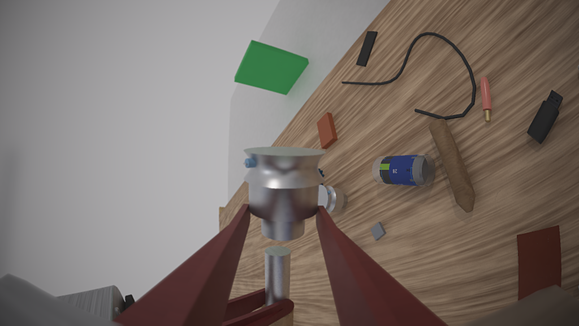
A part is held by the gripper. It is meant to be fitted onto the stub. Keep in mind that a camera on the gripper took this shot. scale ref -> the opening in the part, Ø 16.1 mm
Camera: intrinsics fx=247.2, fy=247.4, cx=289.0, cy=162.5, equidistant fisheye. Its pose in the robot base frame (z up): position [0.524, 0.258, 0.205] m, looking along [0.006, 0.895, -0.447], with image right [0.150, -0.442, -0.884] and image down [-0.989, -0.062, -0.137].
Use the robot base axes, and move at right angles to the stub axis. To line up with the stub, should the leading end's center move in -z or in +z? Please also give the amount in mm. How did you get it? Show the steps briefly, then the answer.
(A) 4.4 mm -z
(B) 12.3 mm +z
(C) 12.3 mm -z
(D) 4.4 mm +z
Move right ≈ -2.6 mm, along [0.13, -0.41, -0.90]
Move away from the camera ≈ 16.5 mm, along [0.06, 0.91, -0.41]
z: -2.6 × -0.9 + 16.5 × -0.41 = -4.4 mm
Final answer: A

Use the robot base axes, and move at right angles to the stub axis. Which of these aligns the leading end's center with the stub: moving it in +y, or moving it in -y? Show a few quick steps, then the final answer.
Move right ≈ -2.6 mm, along [0.13, -0.41, -0.90]
Move away from the camera ≈ 16.5 mm, along [0.06, 0.91, -0.41]
y: -2.6 × -0.41 + 16.5 × 0.91 = 16.1 mm
Final answer: +y

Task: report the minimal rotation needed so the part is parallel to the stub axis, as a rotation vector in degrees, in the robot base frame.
[-1, 2, 5]

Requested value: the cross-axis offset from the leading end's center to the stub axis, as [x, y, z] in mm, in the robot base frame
[0.6, 16.1, -4.4]

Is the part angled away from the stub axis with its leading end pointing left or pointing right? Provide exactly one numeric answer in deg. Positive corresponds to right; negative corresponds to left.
0

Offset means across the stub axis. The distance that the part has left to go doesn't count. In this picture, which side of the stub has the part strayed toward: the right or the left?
It has strayed toward the right.

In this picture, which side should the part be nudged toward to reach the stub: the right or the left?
It should be nudged toward the left.

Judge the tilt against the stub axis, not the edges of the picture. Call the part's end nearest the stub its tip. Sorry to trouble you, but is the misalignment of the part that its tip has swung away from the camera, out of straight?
Yes

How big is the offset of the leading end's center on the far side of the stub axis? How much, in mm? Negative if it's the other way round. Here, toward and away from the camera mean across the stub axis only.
-16.5

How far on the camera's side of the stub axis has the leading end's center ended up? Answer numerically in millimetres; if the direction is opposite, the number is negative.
16.5

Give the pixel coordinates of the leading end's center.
(282, 231)

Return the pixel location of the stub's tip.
(277, 250)

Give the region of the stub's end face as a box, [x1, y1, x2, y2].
[264, 245, 290, 256]

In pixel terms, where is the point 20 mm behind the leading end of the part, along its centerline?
(283, 193)

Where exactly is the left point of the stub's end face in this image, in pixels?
(264, 250)

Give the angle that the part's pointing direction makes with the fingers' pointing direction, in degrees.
90

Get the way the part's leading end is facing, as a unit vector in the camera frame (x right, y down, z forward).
[-0.03, 0.99, 0.16]

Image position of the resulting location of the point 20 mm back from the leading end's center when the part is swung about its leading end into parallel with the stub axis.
(283, 193)

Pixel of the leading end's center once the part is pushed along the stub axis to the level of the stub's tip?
(282, 263)

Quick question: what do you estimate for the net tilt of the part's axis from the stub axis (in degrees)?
6
